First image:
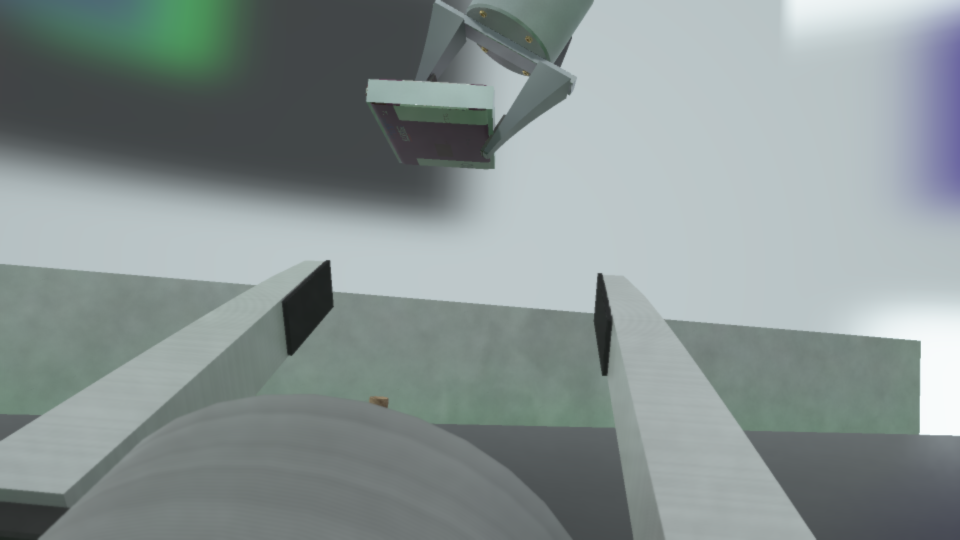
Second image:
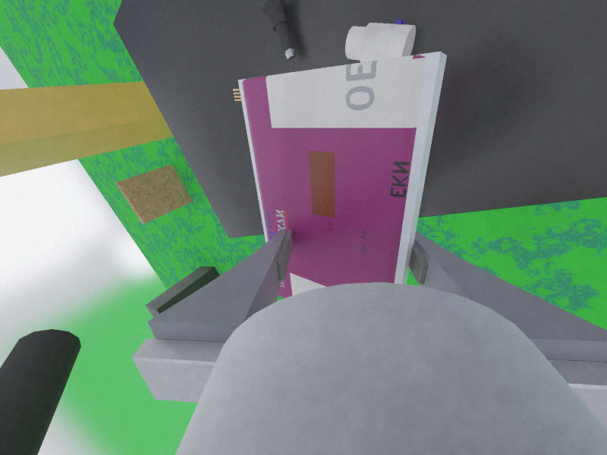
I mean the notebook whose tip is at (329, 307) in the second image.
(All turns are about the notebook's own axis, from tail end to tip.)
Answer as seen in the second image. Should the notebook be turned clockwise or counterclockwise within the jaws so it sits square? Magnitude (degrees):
counterclockwise, 28°
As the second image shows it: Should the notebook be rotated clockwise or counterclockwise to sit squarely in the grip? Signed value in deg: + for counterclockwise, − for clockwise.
28
